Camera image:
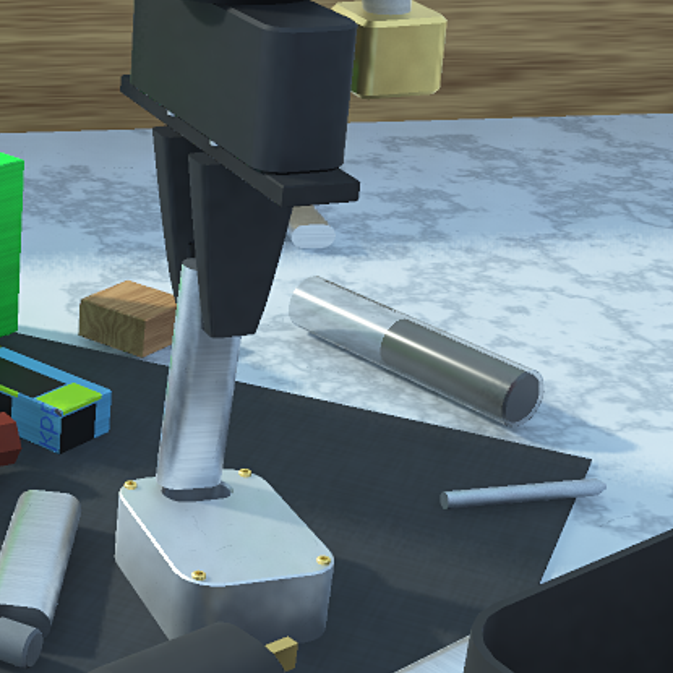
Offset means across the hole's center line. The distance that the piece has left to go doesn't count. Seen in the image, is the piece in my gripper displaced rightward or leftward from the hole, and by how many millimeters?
Leftward, 3.4 mm
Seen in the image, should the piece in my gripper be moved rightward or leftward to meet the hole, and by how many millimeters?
Rightward, 3.4 mm
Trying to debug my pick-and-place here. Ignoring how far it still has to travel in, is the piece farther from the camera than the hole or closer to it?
Farther
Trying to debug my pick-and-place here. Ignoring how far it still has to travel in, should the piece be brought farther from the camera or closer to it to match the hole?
Closer
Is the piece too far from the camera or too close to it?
Too far from the camera, by 2.6 mm.
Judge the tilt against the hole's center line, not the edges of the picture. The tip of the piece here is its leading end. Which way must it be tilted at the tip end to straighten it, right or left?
right
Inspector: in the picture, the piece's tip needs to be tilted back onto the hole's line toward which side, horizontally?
Right
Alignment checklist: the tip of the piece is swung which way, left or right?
left
